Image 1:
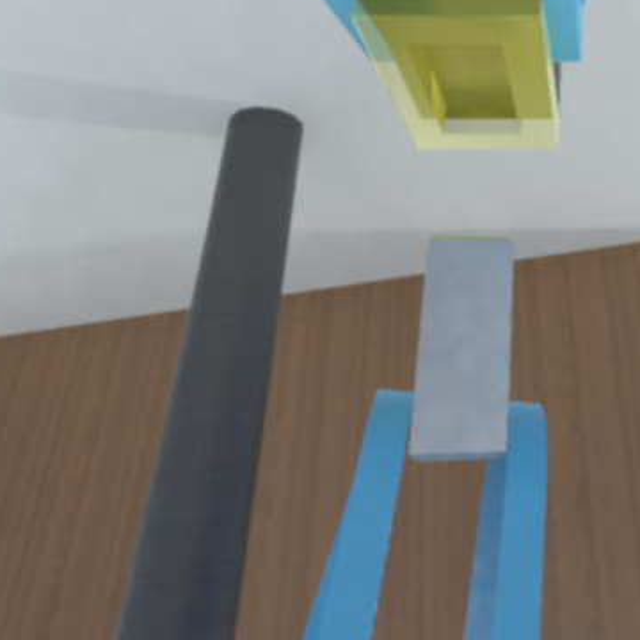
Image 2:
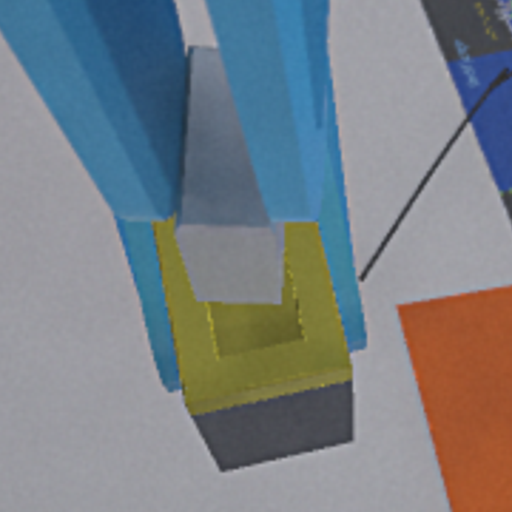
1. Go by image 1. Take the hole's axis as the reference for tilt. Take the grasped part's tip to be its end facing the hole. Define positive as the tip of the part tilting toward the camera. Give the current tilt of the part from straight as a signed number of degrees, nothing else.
4.6
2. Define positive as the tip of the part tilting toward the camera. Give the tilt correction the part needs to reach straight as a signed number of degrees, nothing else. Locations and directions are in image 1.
-4.6
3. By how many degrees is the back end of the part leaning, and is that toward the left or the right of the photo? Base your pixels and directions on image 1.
2.7°, toward the right.
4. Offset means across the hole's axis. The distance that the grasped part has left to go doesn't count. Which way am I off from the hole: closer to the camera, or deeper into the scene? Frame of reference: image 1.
Deeper into the scene.
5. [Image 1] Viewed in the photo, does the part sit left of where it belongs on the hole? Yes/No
No
